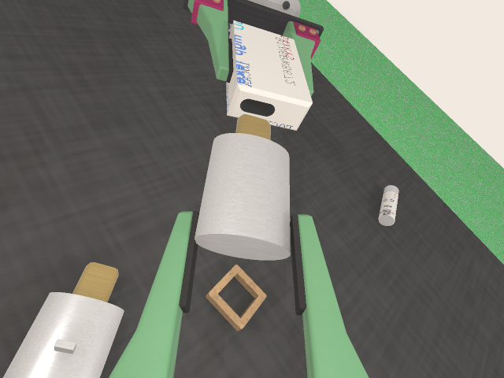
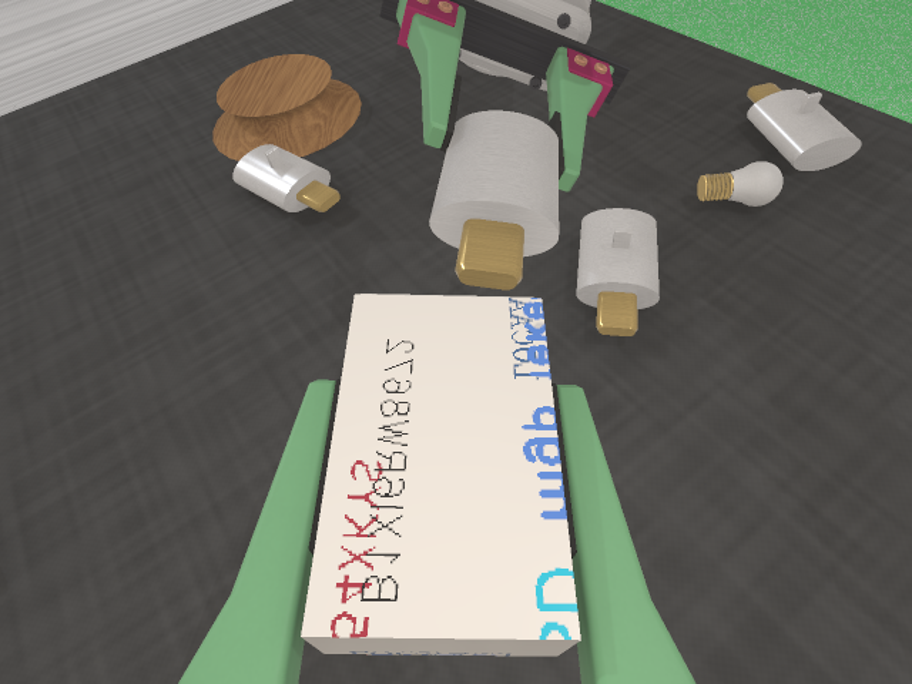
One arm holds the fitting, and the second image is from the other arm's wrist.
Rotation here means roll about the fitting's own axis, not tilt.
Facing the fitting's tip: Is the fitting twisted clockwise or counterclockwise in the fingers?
Counterclockwise
